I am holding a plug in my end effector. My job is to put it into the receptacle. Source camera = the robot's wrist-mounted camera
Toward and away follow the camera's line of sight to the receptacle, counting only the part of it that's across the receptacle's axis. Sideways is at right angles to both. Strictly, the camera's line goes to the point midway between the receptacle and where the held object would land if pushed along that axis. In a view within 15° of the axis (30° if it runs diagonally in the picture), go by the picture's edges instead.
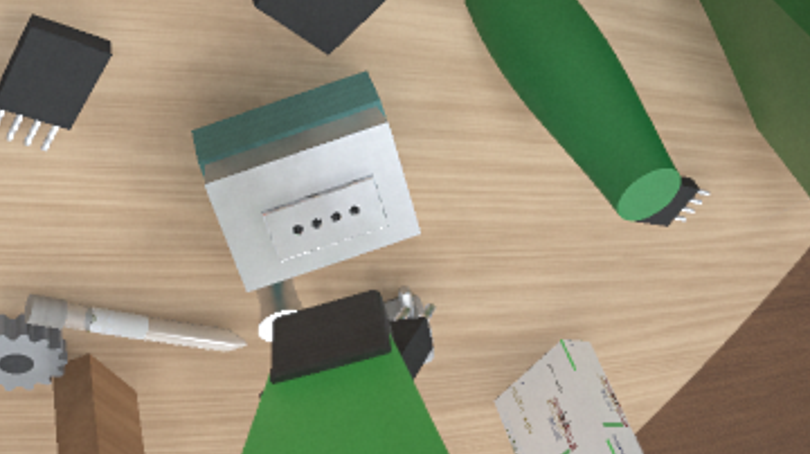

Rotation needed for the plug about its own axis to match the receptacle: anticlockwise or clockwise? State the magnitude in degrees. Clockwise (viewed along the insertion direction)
0°
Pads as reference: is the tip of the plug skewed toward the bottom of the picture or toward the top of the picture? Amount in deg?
Can't tell exactly from this view: somewhere between 14° up and 25° down. I'd look again from closer, or from another side.
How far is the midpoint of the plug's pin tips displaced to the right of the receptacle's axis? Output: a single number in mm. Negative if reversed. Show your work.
Tip at [394, 312], receptacle at [326, 220]
Gap along the axis ≈ 53.4 mm
Pushed straight in, it lands at [352, 208]
Its miss has a component of 28.0 px to the right
Scale that way ≈ 3.96 px/mm
Offset = 28.0 / 3.96 = 7.1 mm
Answer: 7.1
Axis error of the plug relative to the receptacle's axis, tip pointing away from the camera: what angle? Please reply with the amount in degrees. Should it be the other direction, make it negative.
13
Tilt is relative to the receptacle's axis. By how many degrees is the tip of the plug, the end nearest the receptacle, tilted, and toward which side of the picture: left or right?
27° to the right
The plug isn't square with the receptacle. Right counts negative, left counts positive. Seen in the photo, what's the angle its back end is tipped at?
27°
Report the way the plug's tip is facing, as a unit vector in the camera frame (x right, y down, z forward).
[0.43, -0.28, 0.86]
